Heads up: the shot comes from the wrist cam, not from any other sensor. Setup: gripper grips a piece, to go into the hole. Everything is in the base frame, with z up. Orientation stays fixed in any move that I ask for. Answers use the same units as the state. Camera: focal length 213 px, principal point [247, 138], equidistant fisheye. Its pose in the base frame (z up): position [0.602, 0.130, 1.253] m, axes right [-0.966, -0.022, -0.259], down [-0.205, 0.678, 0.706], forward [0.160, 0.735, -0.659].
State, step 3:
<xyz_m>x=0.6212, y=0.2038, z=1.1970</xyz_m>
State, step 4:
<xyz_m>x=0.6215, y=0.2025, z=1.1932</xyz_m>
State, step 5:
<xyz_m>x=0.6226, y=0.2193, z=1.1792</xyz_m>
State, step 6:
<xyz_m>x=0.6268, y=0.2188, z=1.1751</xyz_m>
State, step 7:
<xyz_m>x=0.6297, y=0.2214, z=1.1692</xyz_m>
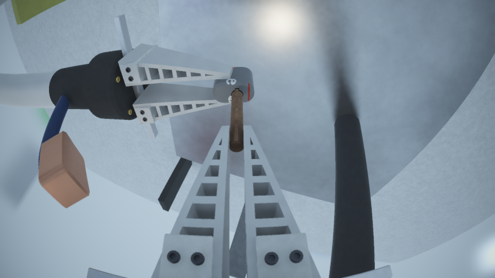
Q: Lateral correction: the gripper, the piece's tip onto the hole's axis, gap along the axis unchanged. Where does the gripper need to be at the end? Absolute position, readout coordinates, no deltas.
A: x=0.6296, y=0.2212, z=1.1692
